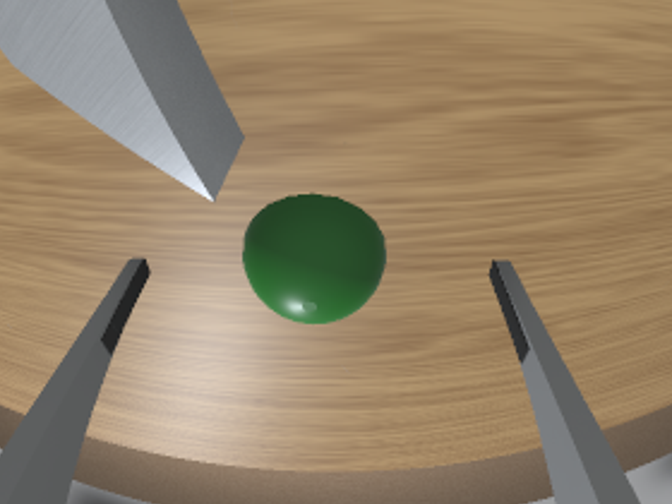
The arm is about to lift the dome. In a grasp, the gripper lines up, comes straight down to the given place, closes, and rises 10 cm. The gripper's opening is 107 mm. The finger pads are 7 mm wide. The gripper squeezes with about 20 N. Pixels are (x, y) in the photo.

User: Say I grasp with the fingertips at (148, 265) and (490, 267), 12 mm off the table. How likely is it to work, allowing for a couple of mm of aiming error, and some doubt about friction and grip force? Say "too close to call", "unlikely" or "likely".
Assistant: too close to call
